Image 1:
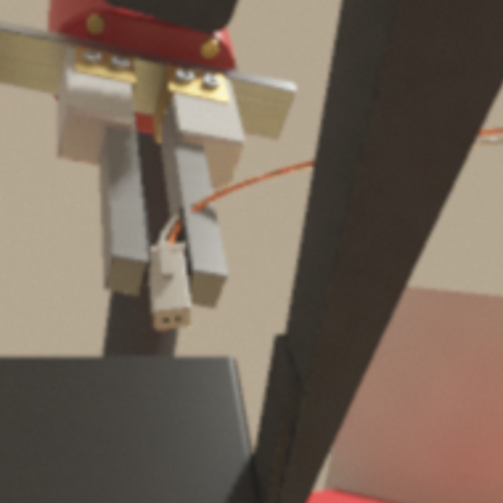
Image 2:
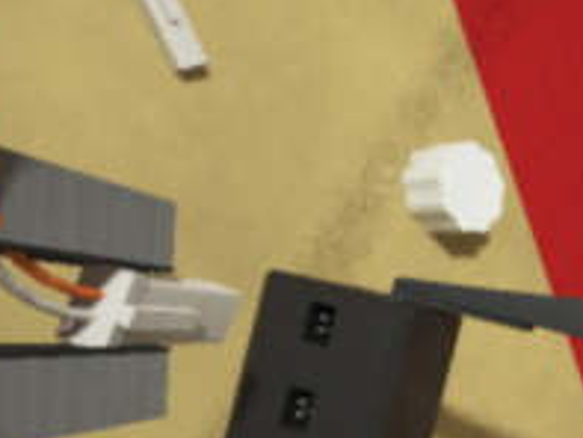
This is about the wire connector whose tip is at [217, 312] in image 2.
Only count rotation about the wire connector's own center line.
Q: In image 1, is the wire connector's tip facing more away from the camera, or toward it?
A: toward
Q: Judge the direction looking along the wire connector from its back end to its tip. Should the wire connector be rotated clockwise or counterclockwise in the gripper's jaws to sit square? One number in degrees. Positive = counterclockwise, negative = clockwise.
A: 19
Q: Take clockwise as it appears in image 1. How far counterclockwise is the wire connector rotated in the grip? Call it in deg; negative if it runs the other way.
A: 19
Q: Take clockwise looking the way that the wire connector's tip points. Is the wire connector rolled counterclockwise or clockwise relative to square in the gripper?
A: clockwise
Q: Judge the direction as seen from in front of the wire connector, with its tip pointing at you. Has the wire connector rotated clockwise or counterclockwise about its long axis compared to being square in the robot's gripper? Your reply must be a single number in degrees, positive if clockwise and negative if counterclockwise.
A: -19
